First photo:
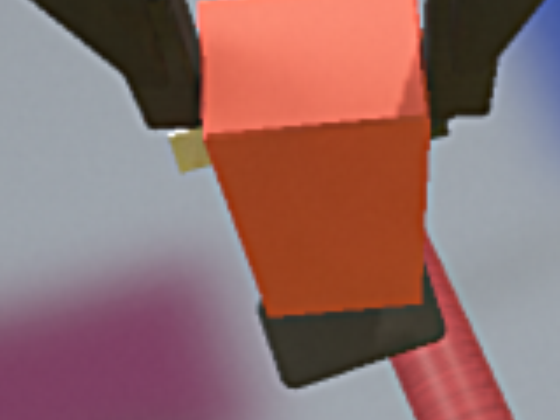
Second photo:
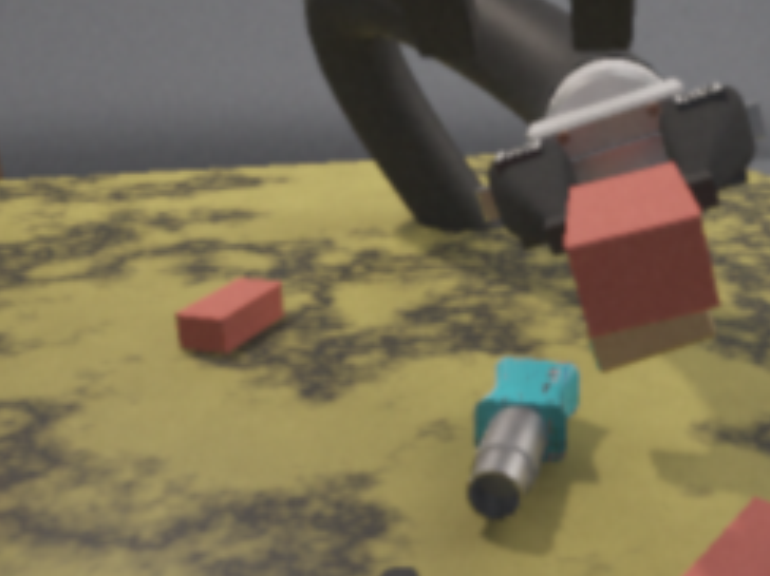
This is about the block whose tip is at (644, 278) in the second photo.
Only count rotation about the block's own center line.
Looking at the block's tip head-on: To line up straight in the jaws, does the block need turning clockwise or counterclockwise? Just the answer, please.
Counterclockwise
